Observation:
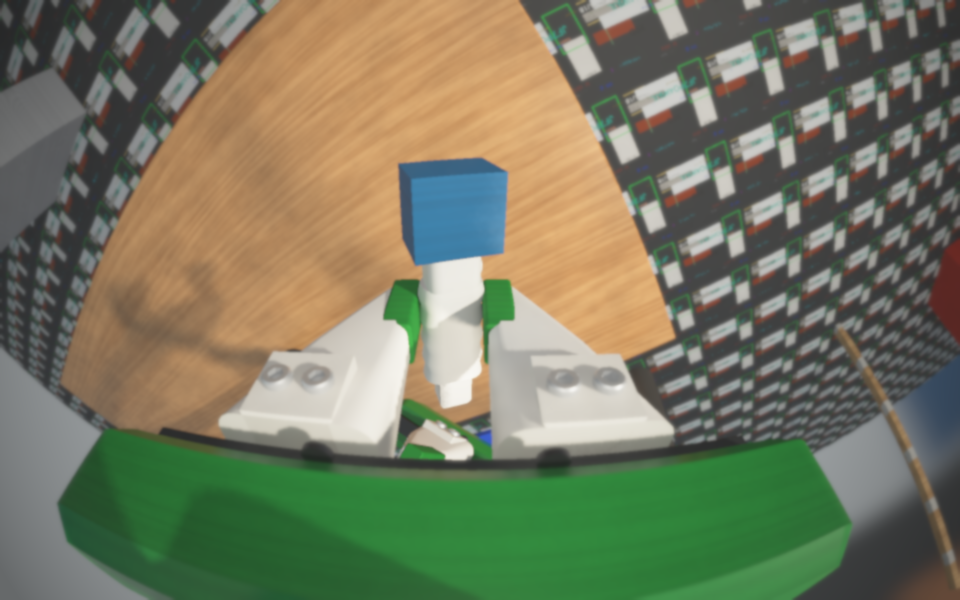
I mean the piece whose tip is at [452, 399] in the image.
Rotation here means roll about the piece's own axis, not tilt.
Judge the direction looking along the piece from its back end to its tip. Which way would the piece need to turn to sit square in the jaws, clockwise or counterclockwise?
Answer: Clockwise

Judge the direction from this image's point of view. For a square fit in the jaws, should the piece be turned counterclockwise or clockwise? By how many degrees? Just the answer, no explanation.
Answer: Clockwise, 19°
